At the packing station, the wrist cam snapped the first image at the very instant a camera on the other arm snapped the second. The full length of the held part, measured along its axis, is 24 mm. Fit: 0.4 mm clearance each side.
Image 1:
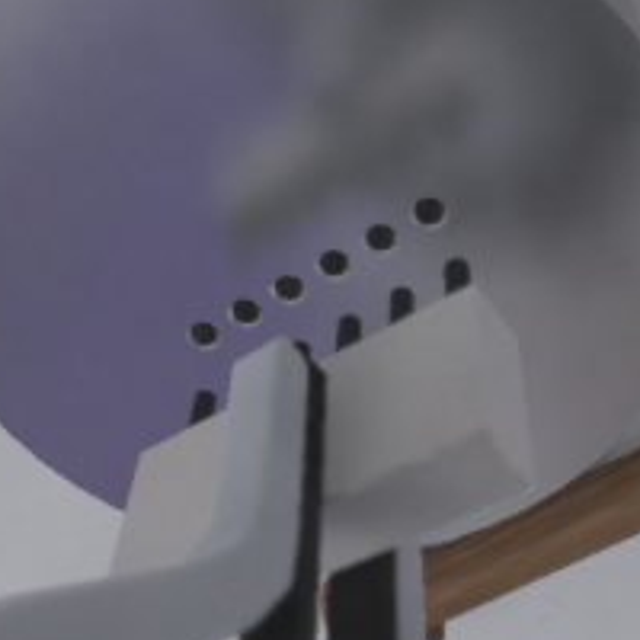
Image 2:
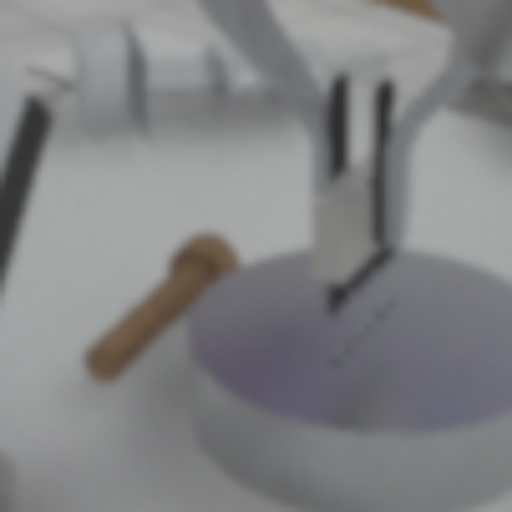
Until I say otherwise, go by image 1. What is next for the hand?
Shift the held part 1.9 mm left and 1.9 mm to the far side. Then slide it straight in.
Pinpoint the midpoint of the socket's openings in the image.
(310, 277)
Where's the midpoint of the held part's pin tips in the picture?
(324, 337)
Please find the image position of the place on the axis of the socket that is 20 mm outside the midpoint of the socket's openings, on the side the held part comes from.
(290, 416)
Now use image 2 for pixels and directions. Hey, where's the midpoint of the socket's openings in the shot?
(364, 330)
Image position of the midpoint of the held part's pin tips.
(362, 284)
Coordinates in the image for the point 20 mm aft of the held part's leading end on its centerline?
(365, 187)
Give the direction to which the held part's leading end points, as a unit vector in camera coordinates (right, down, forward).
[0.04, 0.89, 0.46]
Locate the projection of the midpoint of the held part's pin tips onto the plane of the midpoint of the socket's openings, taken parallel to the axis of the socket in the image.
(359, 337)
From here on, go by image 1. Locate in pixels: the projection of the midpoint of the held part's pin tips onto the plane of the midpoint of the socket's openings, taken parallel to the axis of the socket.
(333, 263)
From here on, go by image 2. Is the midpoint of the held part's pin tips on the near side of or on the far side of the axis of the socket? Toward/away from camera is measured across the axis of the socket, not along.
Near side
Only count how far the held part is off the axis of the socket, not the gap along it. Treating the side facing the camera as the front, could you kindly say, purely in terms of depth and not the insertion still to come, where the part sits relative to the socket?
In front of it
